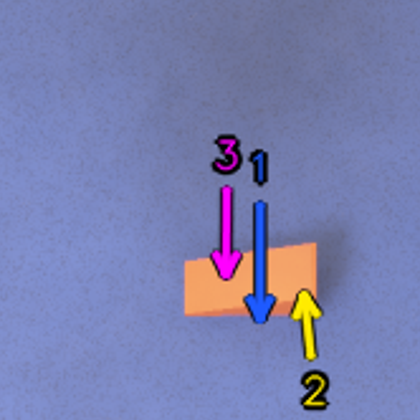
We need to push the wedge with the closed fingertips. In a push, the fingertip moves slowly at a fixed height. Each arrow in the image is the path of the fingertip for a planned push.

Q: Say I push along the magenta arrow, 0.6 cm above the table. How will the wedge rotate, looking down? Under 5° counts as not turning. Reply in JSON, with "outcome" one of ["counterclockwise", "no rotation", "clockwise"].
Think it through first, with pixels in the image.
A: The push goes from (226, 189) to (226, 274).
In the image, it goes mostly down.
The center of mass is at (267, 282).
The push's line passes left of the center of mass.
Pushing down, left of the center of mass, turns it counterclockwise.
Answer: {"outcome": "counterclockwise"}
